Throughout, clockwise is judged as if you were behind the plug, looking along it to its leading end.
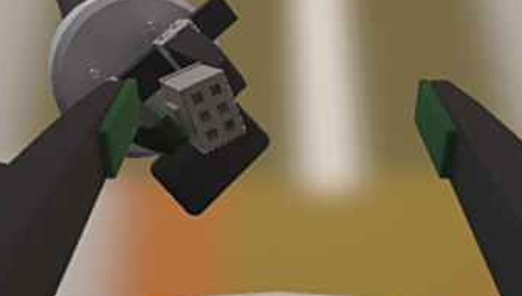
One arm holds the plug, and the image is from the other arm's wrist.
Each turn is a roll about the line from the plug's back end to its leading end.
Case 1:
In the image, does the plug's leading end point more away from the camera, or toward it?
toward

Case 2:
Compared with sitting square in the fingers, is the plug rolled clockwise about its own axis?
no

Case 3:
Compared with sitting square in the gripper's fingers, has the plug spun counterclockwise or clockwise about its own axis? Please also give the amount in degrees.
counterclockwise, 19 degrees
